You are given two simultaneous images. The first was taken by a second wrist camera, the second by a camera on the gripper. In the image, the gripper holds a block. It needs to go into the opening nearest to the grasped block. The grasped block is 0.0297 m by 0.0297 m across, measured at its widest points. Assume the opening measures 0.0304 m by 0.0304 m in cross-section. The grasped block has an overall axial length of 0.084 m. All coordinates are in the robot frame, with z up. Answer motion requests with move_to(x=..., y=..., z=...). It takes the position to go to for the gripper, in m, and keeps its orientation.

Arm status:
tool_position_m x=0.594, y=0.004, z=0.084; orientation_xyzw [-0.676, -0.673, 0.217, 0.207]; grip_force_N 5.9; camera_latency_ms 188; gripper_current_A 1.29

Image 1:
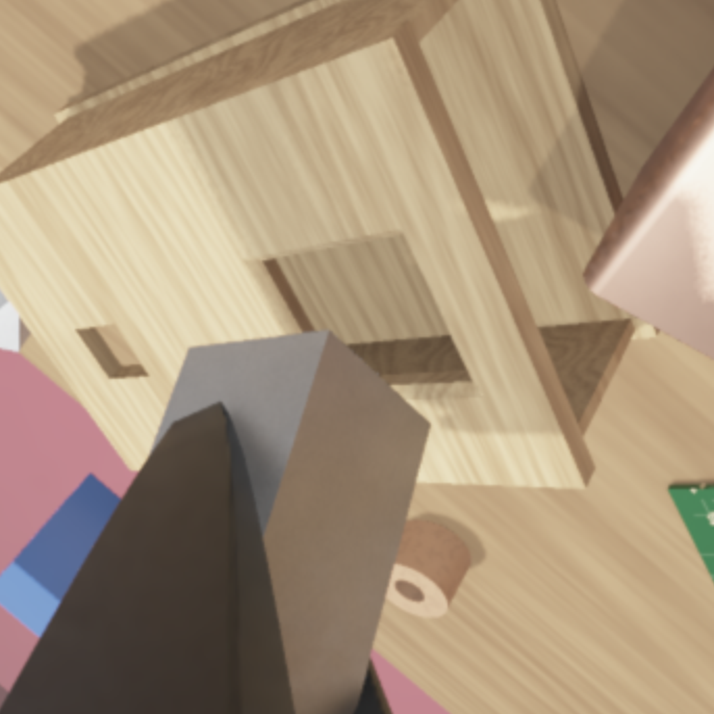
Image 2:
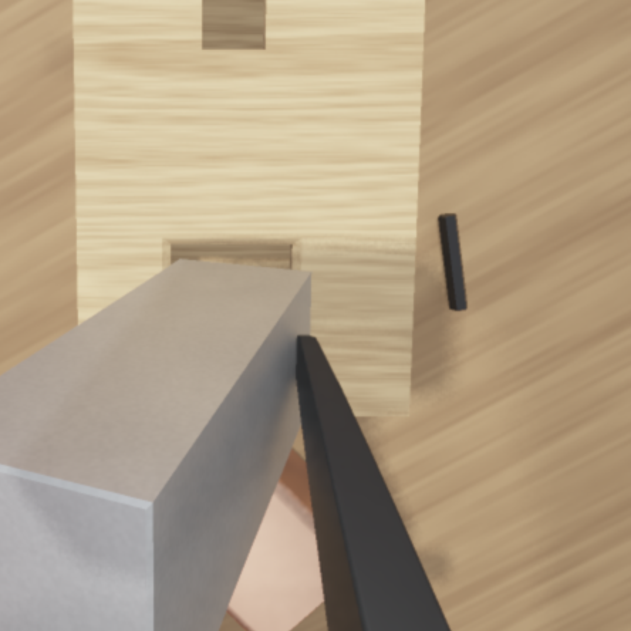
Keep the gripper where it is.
move_to(x=0.594, y=0.004, z=0.084)
